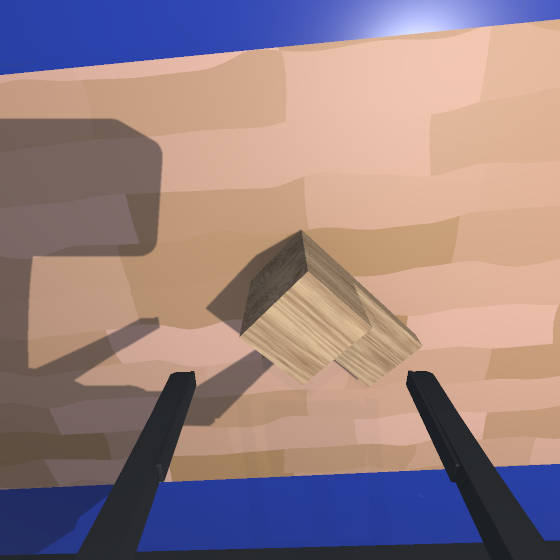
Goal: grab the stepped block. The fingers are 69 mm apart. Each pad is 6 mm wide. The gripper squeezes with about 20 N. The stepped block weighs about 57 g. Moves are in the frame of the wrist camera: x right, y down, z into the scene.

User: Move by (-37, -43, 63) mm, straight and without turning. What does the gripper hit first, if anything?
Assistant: The stepped block
